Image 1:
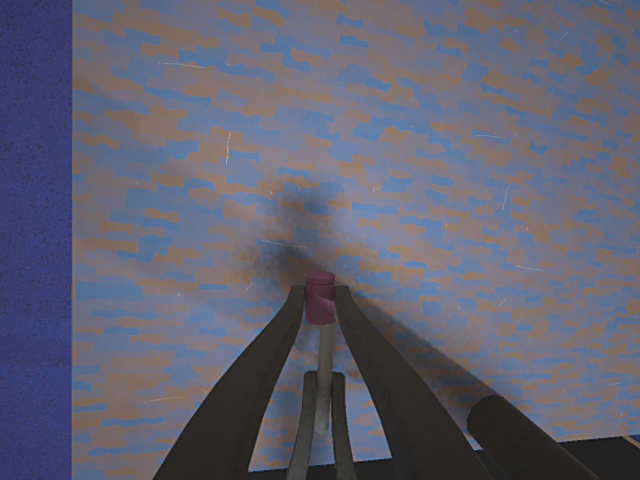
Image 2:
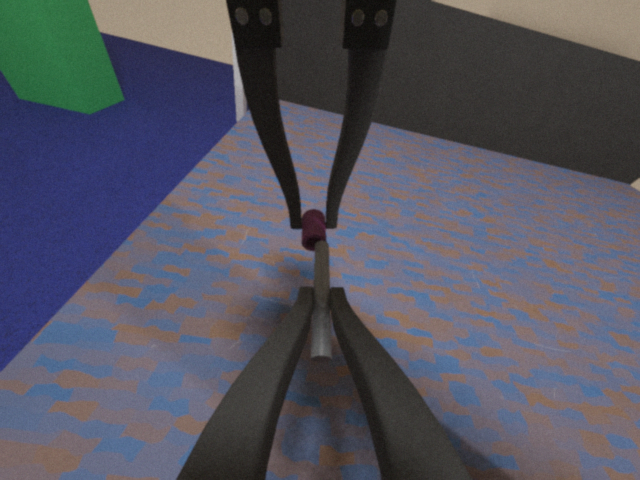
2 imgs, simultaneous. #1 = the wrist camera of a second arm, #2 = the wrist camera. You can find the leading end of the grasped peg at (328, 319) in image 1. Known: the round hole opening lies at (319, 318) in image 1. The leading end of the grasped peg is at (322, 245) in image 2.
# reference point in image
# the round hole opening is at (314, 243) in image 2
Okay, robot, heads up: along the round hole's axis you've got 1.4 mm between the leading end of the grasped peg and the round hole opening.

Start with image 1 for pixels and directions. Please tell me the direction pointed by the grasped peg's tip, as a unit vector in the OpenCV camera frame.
[0.06, -0.99, -0.13]

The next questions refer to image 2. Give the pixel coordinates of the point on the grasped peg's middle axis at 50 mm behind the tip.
(321, 316)

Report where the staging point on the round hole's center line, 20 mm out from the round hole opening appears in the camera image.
(314, 267)

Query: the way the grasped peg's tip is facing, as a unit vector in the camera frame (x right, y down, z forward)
[0.01, -0.71, 0.70]

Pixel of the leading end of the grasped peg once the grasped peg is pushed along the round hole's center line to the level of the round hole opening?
(321, 244)

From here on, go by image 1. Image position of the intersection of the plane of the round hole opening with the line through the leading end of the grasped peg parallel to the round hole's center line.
(328, 317)

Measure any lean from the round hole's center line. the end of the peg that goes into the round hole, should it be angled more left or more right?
left

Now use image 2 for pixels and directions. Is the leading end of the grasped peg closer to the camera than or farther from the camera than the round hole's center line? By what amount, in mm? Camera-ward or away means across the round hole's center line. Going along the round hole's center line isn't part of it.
farther, 1.2 mm
